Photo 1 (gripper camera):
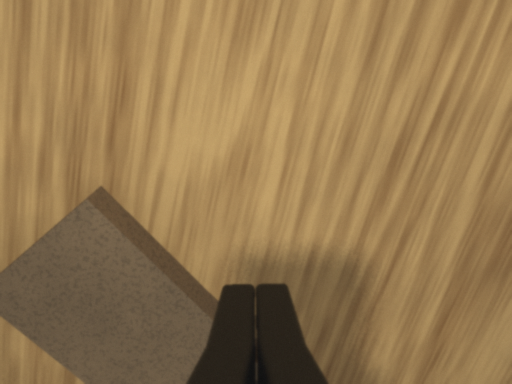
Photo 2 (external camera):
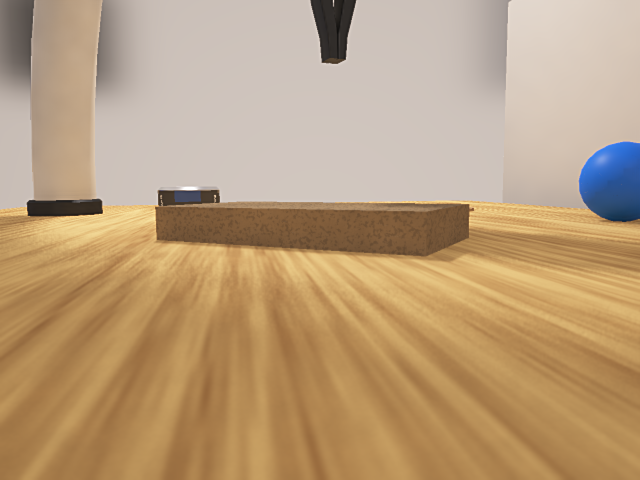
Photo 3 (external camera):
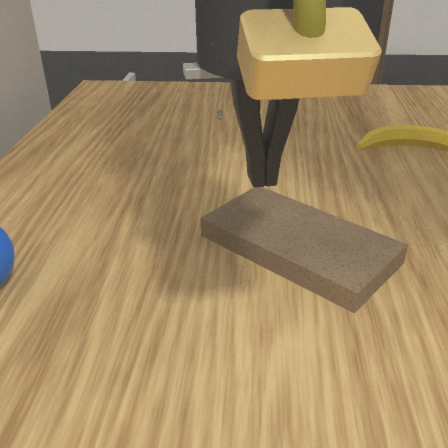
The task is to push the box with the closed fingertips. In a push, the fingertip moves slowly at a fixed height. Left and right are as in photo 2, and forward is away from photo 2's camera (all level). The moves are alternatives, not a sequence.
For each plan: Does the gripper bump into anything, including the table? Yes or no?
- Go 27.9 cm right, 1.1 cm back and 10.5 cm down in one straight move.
Yes
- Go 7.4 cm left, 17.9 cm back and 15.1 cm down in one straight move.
Yes
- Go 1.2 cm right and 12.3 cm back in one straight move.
No
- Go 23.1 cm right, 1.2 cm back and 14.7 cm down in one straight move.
Yes
